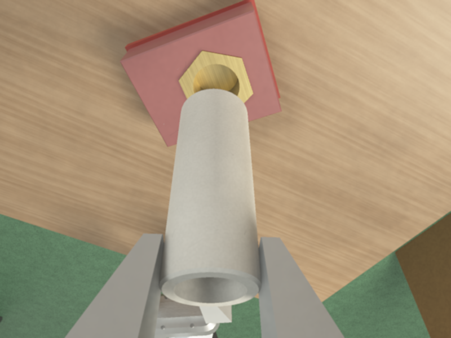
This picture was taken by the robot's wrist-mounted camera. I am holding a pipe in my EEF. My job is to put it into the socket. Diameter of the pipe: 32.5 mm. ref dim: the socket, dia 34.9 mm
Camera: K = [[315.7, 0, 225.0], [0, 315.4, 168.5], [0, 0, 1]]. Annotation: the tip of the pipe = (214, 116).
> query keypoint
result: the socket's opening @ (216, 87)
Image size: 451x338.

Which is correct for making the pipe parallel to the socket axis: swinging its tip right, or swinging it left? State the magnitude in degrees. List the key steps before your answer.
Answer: Tip at (214, 116)
50 mm back along its center line: (212, 201)
If it were straight, that would be at (211, 181)
The difference has a component of 2.1 px right
At about 2.67 px/mm, that's 2.1 / 2.67 = 0.8 mm
Its rear end leans asin(0.8 / 50) = 1° that way, so its tip points left
=> Right, 1°
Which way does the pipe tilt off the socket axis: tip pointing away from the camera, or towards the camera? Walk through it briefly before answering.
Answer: Tip at (214, 116)
50 mm back along its center line: (212, 201)
If it were straight, that would be at (211, 181)
The difference has a component of 21.4 px away from the camera
At about 2.0 px/mm, that's 21.4 / 2.0 = 10.7 mm
Its rear end leans asin(10.7 / 50) = 12° that way, so its tip points towards the camera
=> Towards
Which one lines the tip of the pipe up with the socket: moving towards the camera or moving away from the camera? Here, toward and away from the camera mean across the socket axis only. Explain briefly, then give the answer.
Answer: Tip at (214, 116), socket at (216, 87)
Gap along the axis ≈ 85.7 mm
Pushed straight in, it lands at (216, 59)
Its miss has a component of 27.8 px towards the camera
Scale that way ≈ 1.35 px/mm
Offset = 27.8 / 1.35 = 20.6 mm
=> Away
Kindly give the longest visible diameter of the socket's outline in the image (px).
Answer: 47 px
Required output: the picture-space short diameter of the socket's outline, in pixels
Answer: 44 px
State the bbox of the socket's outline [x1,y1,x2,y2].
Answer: [193, 64, 239, 108]
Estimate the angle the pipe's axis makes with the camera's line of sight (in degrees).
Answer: 40°
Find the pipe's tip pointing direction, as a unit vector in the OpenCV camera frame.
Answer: [-0.01, -0.76, 0.65]
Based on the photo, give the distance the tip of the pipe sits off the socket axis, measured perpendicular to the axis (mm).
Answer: 20.7 mm
